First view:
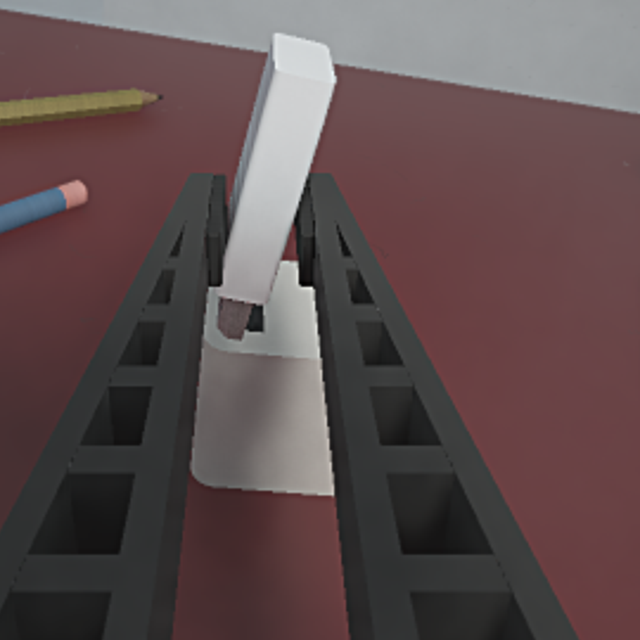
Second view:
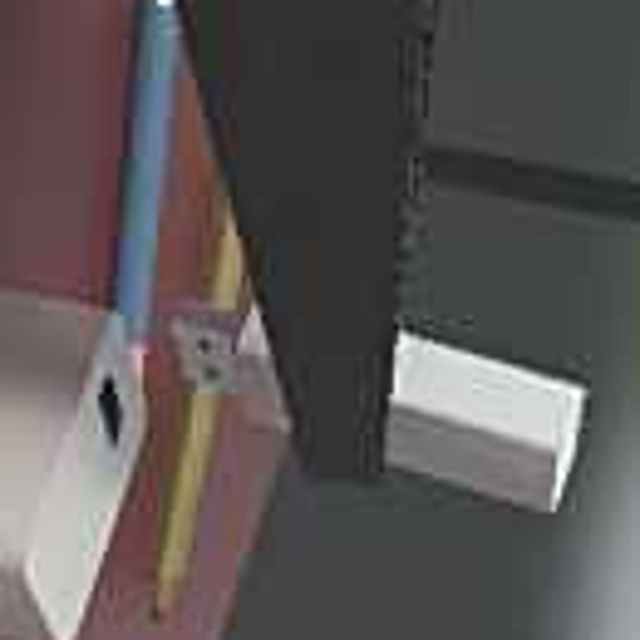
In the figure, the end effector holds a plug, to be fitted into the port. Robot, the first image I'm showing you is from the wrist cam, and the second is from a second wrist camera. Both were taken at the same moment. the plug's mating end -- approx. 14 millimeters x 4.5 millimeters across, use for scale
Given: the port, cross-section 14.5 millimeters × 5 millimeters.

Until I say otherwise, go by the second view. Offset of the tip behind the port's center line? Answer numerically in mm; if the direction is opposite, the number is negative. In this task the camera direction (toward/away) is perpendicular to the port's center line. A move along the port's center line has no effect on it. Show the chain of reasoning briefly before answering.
The second view: tip at [184, 334], port at [111, 411]
The first view: tip at [230, 312], port at [251, 308]
Let g be the gap along the axis, d the offset away from the second view's camera, and s the offset downward in the second view
s ≈ -11.3 mm
In the second view it looks 6.6 mm out along the axis: 0.96 g + 0.26 d + 0.01 s = 6.6
In the first view it looks -3.6 mm across the axis (right is positive): -0.52 d + 0.85 s = -3.6
Solving: g = 10.1 mm, d = -11.5 mm
Answer: -11.5
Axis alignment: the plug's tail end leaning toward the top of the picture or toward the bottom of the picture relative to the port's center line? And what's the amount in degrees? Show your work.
Tip at [184, 334]
30 mm back along its center line: [414, 405]
If it were straight, that would be at [423, 383]
The difference has a component of 24.5 px toward the bottom of the picture
At about 8.36 px/mm, that's 24.5 / 8.36 = 2.9 mm
Its tail end leans asin(2.9 / 30) = 6° that way, so its tip points toward the top of the picture
Answer: 6° down
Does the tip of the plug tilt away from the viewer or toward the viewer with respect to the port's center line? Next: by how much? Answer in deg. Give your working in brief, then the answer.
If it were straight, the plug would be seen about 77° from end-on
It's seen about 71° from end-on
Its tail end leans 77 - 71 = 6° toward the viewer, so its tip points away from the viewer
Answer: 6° away
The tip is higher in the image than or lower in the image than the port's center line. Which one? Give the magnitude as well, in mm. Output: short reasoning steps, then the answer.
Tip at [184, 334], port at [111, 411]
Gap along the axis ≈ 10.2 mm
Pushed straight in, it lands at [104, 318]
Its miss has a component of 89.5 px toward the top of the picture
Scale that way ≈ 7.9 px/mm
Offset = 89.5 / 7.9 = 11.3 mm
Answer: 11.3 mm higher
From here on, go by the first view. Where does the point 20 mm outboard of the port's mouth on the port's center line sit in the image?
[261, 221]
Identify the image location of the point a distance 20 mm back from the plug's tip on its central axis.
[257, 218]
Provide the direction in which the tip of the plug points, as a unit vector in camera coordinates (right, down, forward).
[-0.24, 0.87, 0.43]
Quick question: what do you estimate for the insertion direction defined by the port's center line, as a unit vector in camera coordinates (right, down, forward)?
[-0.11, 0.91, 0.40]
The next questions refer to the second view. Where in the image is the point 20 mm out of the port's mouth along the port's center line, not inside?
[259, 442]
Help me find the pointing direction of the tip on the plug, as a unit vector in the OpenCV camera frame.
[-0.94, -0.29, 0.20]
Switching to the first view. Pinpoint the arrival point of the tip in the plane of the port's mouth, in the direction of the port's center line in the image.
[225, 358]
